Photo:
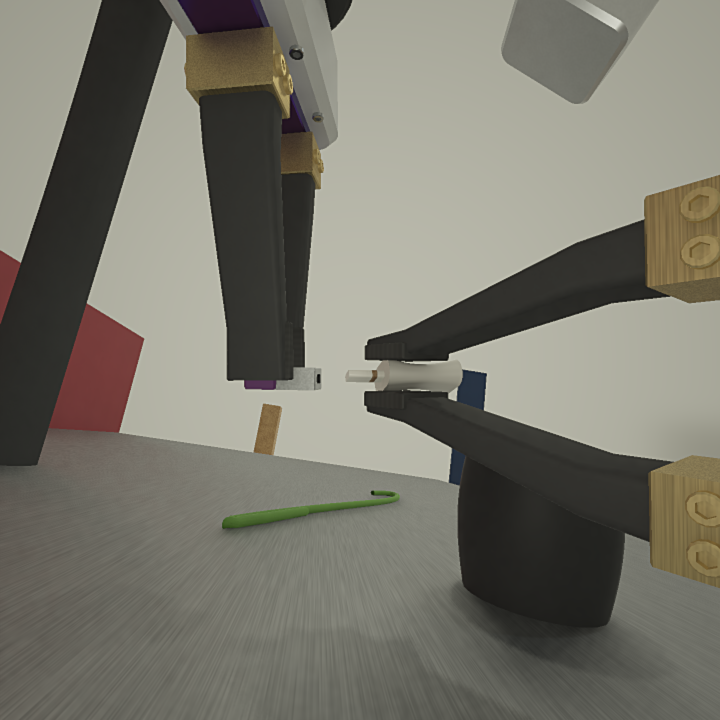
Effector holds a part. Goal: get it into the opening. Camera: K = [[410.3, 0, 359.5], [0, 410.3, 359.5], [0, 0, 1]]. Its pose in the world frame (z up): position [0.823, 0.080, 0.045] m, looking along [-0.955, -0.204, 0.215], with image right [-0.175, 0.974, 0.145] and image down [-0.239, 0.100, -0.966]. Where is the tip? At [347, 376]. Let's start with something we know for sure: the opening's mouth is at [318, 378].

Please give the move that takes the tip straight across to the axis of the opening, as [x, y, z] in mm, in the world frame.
[-1.6, 0.0, -0.8]

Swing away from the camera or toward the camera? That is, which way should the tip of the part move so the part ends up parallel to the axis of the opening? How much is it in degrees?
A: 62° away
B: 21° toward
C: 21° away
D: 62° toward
C

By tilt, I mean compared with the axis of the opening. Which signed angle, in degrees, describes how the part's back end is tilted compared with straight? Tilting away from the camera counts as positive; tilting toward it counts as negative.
+21°

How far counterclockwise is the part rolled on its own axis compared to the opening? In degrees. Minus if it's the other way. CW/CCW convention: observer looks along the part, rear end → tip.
-22

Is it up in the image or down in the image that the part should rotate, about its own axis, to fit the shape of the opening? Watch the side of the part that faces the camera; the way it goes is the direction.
Down

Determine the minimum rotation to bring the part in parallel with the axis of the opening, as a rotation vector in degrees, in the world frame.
[-4, 2, -21]

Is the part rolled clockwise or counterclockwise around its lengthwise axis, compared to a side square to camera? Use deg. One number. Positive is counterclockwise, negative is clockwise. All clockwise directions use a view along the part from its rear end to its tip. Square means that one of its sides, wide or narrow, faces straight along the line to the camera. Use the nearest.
-22

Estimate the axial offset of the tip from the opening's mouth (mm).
10 mm

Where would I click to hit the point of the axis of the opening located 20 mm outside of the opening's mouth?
[374, 379]

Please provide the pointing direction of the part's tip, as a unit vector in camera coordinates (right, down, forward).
[-0.97, -0.02, -0.26]

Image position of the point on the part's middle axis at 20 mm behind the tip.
[400, 376]

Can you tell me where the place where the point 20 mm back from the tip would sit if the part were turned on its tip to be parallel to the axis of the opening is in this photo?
[404, 376]

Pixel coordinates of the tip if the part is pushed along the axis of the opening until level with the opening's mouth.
[317, 375]

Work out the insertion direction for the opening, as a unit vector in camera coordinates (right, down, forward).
[-0.99, -0.01, 0.11]

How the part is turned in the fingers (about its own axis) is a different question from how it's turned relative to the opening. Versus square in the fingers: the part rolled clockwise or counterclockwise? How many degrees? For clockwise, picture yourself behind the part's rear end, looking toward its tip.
Clockwise, 22°

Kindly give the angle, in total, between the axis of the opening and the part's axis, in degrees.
21°
